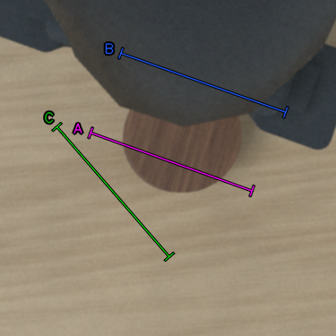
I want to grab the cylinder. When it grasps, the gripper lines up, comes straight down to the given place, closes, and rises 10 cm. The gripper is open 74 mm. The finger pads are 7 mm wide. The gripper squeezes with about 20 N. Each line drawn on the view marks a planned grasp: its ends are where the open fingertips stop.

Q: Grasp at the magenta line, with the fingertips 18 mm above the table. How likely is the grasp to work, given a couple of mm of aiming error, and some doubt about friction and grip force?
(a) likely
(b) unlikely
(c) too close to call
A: a
